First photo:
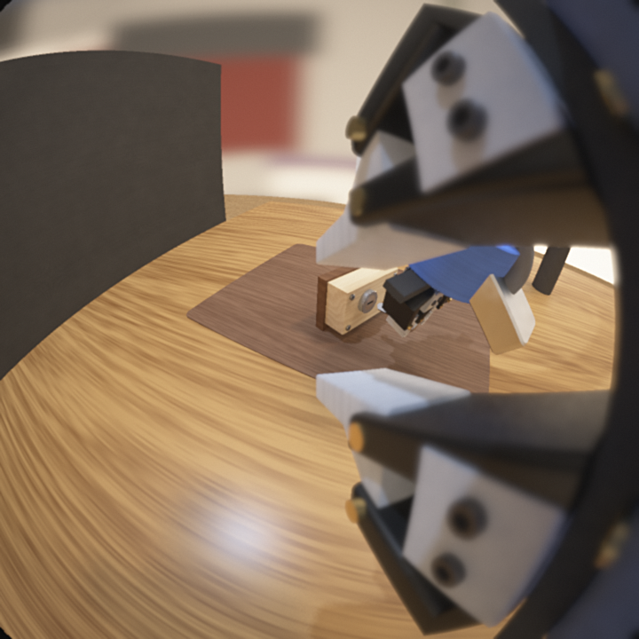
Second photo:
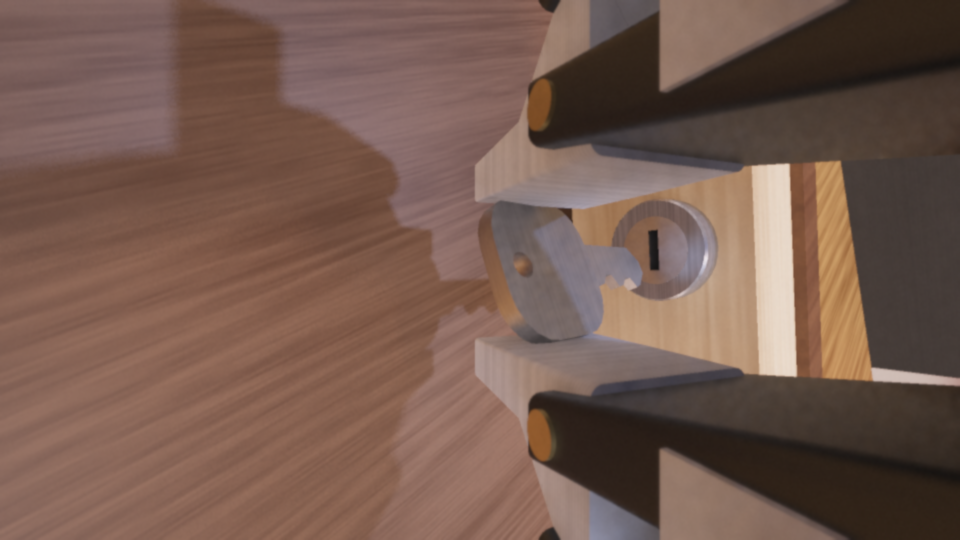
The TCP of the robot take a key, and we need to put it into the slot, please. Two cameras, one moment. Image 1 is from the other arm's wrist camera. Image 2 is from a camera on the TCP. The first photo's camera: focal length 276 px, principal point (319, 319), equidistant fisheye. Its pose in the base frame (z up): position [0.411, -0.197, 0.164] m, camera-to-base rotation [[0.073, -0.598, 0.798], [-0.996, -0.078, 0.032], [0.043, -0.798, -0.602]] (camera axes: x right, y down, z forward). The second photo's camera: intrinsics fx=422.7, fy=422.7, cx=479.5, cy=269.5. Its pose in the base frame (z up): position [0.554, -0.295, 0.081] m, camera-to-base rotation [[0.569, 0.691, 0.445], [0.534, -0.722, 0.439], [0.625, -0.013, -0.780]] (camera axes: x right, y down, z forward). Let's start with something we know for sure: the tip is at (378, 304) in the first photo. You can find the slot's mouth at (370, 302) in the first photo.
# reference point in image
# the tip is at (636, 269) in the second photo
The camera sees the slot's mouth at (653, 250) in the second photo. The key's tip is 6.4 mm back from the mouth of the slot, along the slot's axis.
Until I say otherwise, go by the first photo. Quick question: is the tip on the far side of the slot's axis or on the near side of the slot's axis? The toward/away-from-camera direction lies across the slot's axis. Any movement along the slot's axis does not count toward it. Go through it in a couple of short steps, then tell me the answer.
The first photo: tip at (378, 304), slot at (370, 302)
The second photo: tip at (636, 269), slot at (653, 250)
Let g be the gap along the axis, d the offset away from the first photo's camera, and s the offset downward in the first photo
s ≈ -1.7 mm
In the first photo it looks 7.2 mm out along the axis: 0.89 g + 0.46 d = 7.2
In the second photo it looks 3.6 mm across the axis (down is positive): 0.8 d - 0.61 s = 3.6
Solving: g = 6.4 mm, d = 3.2 mm
Final answer: Far side

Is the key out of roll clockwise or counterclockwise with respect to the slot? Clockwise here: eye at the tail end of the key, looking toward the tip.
Counterclockwise

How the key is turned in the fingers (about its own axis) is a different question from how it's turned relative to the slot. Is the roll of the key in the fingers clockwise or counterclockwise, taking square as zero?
Counterclockwise

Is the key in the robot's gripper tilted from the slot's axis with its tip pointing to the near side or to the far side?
Far side

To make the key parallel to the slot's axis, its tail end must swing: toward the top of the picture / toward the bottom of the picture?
Down
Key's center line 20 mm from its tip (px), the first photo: (396, 314)
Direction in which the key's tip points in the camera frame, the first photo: [-0.64, -0.41, 0.65]
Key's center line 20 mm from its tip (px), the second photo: (582, 268)
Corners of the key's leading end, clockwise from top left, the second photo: (629, 265), (638, 261), (642, 272), (634, 276)
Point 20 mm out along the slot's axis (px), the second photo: (597, 253)
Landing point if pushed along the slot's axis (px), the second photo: (652, 267)
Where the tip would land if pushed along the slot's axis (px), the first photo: (372, 301)

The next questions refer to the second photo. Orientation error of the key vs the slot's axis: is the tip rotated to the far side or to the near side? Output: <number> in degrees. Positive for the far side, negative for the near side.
5
